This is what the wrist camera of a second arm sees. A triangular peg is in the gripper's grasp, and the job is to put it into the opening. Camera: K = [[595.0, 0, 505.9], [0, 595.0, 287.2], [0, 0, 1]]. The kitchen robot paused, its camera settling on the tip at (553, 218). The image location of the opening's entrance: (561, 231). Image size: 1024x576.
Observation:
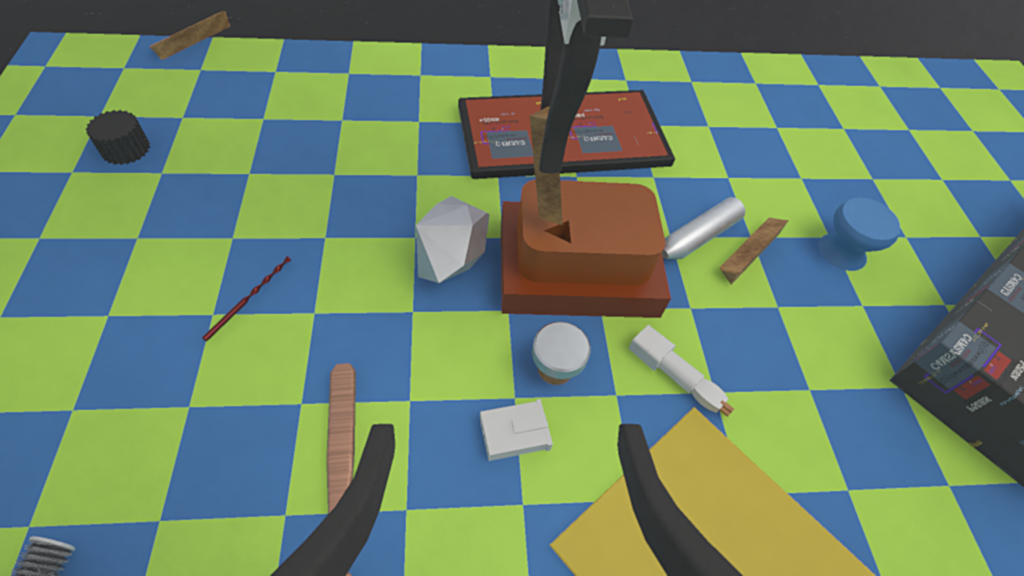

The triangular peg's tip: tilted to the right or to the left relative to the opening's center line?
Right

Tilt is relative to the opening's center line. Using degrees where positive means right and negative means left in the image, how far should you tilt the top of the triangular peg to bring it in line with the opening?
11°

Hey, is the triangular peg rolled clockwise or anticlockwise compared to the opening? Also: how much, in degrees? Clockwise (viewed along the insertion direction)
Anticlockwise, 2°

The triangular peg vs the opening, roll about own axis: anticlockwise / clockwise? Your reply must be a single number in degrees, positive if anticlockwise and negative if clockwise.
2

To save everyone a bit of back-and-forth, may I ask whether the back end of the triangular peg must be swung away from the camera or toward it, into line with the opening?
Toward

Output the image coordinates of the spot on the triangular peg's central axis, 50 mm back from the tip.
(548, 127)

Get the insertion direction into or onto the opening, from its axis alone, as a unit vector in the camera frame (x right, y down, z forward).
[-0.07, 0.57, 0.82]

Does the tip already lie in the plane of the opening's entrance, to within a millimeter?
No

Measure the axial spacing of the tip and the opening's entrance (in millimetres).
9.1 mm

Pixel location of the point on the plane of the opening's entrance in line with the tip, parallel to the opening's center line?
(551, 230)

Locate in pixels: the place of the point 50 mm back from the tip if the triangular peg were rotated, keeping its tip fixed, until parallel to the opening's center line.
(571, 135)
